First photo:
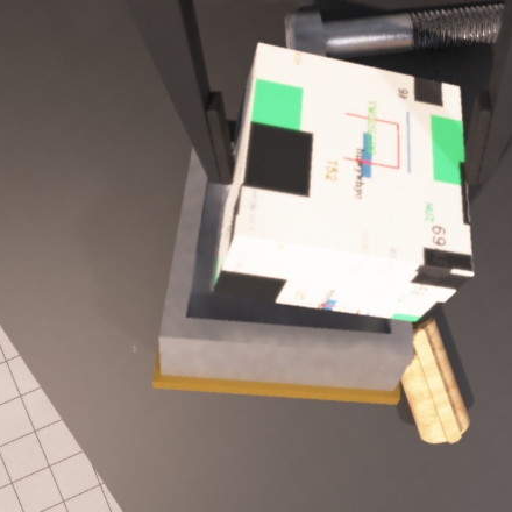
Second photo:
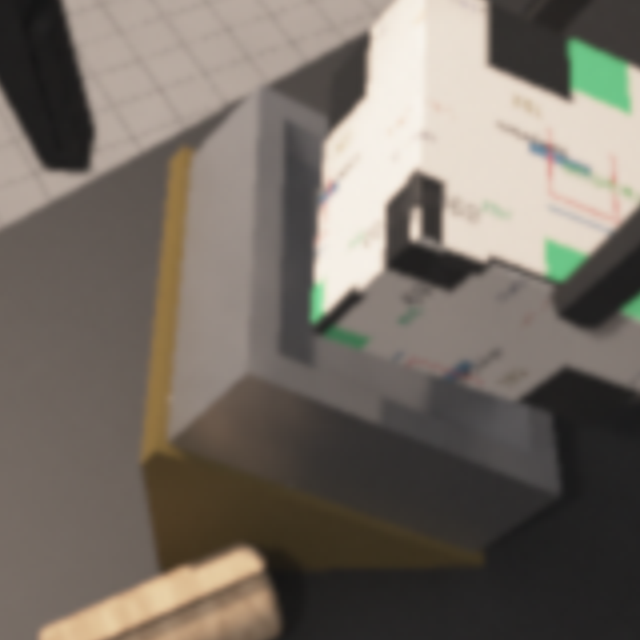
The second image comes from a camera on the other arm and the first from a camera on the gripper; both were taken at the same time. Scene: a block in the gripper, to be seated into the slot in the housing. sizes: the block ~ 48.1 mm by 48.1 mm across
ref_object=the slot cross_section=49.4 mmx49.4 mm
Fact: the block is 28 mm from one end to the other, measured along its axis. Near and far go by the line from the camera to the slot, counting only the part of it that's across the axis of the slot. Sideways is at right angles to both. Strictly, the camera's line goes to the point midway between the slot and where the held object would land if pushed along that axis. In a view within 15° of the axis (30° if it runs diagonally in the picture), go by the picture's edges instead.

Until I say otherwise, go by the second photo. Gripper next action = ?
Swing the block's tail end 8.9 degrees away from the camera, pivoting on its leading end. Move the block 0.0009 m up in the image and 0.0062 m away from the camera. Then push it straight in.
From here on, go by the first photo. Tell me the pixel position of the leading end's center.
(325, 214)
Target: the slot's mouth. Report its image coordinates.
(295, 238)
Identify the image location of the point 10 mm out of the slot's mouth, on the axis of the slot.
(300, 217)
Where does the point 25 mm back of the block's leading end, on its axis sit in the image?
(356, 160)
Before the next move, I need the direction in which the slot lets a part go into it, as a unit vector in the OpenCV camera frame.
[-0.18, 0.62, 0.77]
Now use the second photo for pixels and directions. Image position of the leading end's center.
(455, 247)
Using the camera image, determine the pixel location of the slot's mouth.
(405, 283)
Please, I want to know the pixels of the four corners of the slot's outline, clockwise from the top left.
(284, 118), (506, 227), (532, 457), (278, 354)
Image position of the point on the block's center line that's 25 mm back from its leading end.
(548, 165)
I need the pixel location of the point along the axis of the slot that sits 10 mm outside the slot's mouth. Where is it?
(442, 251)
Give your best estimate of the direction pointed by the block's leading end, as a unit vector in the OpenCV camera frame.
[-0.52, 0.53, 0.67]
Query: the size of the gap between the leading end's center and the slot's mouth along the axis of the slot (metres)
0.0169 m
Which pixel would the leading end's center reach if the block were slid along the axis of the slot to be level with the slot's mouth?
(391, 302)
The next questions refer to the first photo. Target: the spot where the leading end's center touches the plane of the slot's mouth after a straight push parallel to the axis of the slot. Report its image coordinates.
(315, 251)
